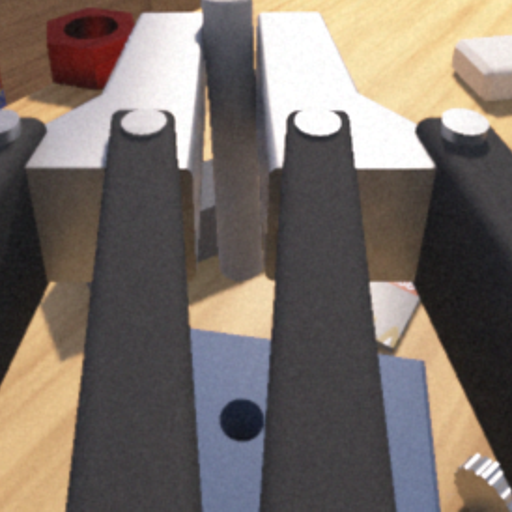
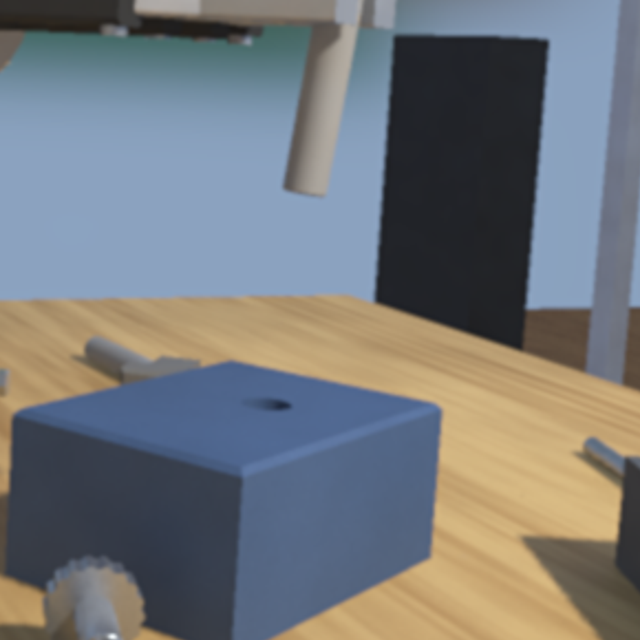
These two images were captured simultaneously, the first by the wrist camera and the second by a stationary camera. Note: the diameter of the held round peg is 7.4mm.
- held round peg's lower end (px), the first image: (241, 267)
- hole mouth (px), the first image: (241, 419)
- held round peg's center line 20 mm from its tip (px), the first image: (235, 167)
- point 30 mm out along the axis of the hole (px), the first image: (243, 313)
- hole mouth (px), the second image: (266, 404)
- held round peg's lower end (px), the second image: (303, 193)
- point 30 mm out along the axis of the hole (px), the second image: (277, 229)
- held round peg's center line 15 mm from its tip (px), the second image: (320, 103)
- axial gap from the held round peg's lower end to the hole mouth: 36.5 mm
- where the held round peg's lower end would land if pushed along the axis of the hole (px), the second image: (289, 407)
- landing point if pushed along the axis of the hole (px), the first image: (239, 399)
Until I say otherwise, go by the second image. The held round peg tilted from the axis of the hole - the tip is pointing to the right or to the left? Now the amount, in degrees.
7° left
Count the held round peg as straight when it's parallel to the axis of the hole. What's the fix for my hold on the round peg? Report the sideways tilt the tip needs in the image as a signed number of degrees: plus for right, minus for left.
7°
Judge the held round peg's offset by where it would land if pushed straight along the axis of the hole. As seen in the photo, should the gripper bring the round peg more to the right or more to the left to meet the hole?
It should bring it more to the left.
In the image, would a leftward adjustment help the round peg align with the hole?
Yes
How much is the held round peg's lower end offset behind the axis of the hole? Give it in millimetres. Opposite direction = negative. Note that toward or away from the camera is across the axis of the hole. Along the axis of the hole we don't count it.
-1.2
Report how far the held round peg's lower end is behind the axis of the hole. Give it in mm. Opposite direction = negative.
-1.2
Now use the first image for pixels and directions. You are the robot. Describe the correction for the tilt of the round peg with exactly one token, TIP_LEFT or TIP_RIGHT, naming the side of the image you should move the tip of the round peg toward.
TIP_LEFT
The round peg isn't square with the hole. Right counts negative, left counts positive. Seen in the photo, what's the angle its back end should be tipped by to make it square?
-3°
